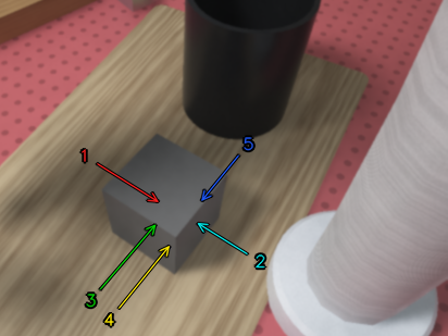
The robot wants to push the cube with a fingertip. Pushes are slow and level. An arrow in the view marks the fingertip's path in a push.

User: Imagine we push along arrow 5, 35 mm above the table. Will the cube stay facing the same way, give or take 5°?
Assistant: No.
